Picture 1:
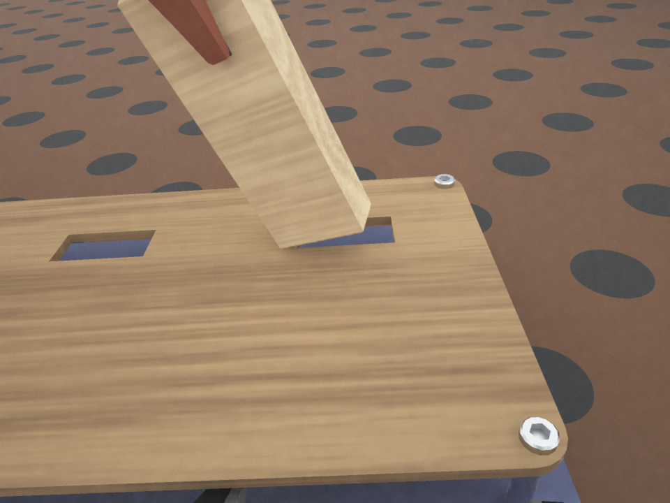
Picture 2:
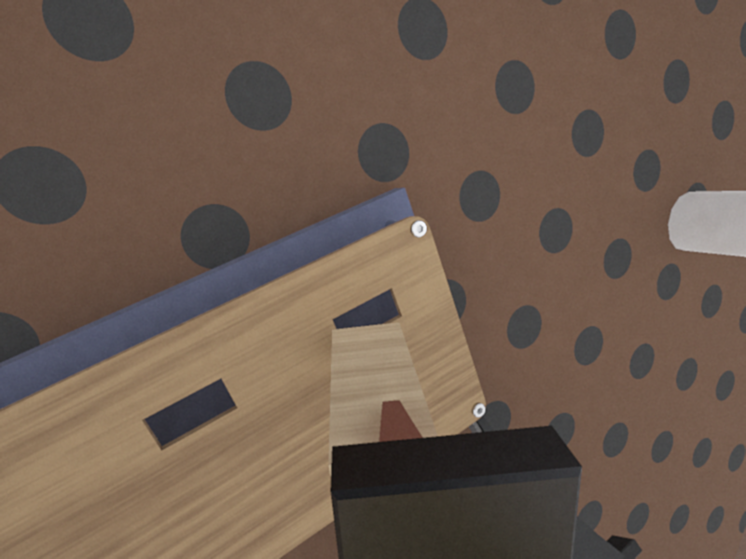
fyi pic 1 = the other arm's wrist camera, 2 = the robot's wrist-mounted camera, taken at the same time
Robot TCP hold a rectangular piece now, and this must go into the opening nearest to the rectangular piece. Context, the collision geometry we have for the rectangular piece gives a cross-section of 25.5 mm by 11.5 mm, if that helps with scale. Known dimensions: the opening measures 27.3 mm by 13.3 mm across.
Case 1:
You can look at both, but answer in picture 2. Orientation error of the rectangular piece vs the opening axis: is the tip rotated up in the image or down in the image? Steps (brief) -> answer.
Tip at x=366, y=338
30 mm back along its center line: x=373, y=381
If it were straight, that would be at x=404, y=366
The difference has a component of 12.9 px down in the image
At about 2.98 px/mm, that's 12.9 / 2.98 = 4.3 mm
Its tail end leans asin(4.3 / 30) = 8° that way, so its tip points up in the image
So: up
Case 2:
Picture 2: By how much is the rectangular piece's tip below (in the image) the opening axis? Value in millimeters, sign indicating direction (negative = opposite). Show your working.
Tip at x=366, y=338, opening at x=368, y=317
Gap along the axis ≈ 4.6 mm
Pushed straight in, it lands at x=362, y=334
Its miss has a component of 16.4 px down in the image
Scale that way ≈ 2.44 px/mm
Offset = 16.4 / 2.44 = 6.7 mm
So: 6.7
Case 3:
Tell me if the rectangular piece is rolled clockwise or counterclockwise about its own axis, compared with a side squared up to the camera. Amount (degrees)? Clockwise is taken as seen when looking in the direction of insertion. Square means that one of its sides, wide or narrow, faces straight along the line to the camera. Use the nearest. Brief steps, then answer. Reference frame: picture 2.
Across its tip, its midline runs from x=337, y=341 to x=396, y=335
Square to the camera, that would run from x=337, y=342 to x=396, y=333
So it's rolled about 3° clockwise
So: clockwise, 3°
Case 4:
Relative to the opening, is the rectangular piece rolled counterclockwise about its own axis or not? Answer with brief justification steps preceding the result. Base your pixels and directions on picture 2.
Across its tip, its midline runs from x=337, y=341 to x=396, y=335
Matched to the opening, that would run from x=338, y=348 to x=395, y=328
So it's rolled about 15° clockwise
So: no
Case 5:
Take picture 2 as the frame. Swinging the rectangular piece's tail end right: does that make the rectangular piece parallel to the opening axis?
yes
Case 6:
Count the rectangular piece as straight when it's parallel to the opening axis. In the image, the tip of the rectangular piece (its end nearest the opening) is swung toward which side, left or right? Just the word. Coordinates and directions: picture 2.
right
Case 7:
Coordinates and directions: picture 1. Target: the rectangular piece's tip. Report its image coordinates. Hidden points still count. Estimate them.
x=327, y=229
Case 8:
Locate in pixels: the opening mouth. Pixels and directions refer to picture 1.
x=345, y=231
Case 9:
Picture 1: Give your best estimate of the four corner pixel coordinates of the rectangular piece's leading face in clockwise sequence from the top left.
x=296, y=227, x=368, y=210, x=361, y=232, x=287, y=248
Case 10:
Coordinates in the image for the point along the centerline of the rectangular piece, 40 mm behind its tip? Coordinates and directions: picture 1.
x=252, y=100
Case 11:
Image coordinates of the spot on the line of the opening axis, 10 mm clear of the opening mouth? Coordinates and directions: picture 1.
x=343, y=202
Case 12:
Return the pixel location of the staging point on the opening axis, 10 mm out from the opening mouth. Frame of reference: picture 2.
x=379, y=324
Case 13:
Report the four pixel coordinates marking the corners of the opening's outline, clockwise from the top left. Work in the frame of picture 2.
x=332, y=319, x=391, y=287, x=402, y=316, x=344, y=348
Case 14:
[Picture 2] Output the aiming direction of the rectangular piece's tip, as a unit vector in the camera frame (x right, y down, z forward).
[-0.07, -0.30, 0.95]
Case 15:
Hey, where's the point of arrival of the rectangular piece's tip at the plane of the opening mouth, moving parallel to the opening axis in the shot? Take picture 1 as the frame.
x=328, y=243
